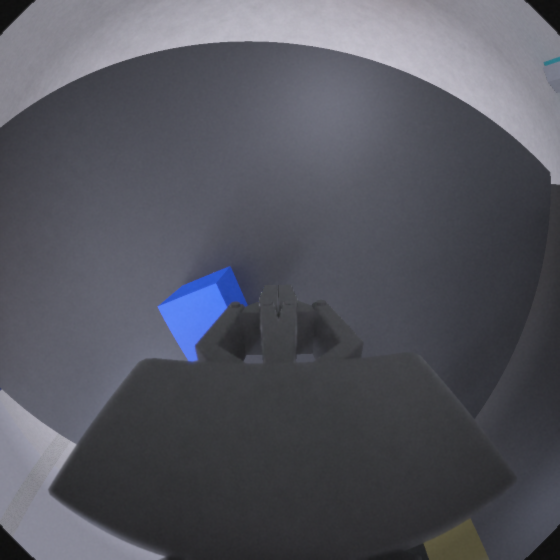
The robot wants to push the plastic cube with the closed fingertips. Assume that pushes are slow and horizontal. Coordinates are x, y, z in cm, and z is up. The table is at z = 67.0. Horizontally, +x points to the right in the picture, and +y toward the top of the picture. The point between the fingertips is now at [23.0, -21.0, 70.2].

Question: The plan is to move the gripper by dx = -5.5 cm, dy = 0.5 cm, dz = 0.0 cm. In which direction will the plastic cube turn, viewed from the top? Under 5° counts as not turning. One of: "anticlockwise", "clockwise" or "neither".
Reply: anticlockwise

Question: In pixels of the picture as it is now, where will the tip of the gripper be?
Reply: [194, 295]

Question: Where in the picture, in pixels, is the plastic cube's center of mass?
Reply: [209, 312]

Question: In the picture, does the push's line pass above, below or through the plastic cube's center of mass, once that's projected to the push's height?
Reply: Above it
